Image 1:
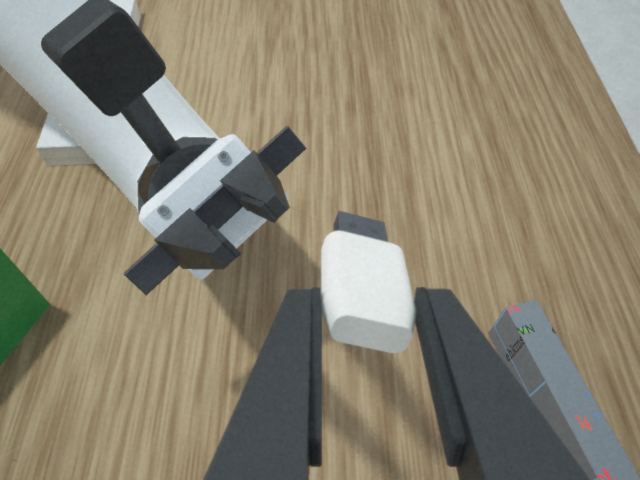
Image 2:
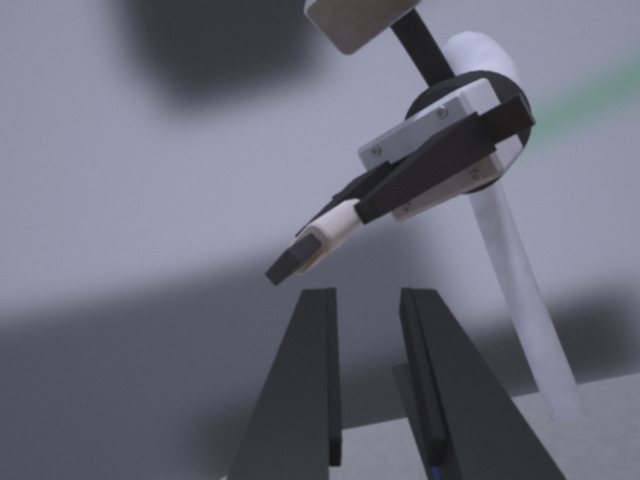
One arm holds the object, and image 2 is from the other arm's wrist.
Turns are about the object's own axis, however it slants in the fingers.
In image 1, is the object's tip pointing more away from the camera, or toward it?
Away
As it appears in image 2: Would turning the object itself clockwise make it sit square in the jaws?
Yes
